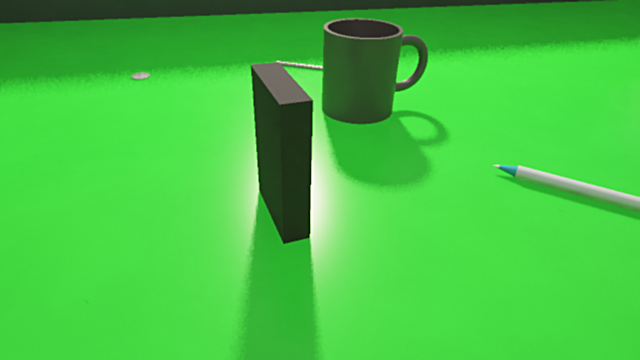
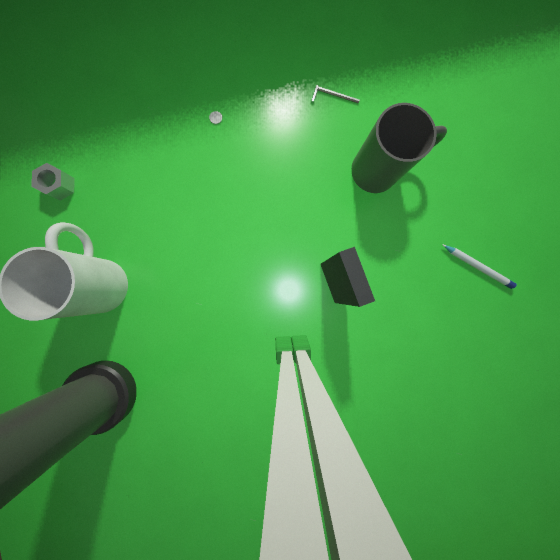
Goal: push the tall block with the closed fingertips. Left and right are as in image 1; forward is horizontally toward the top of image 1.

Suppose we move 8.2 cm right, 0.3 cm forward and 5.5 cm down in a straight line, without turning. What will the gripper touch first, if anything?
Nothing
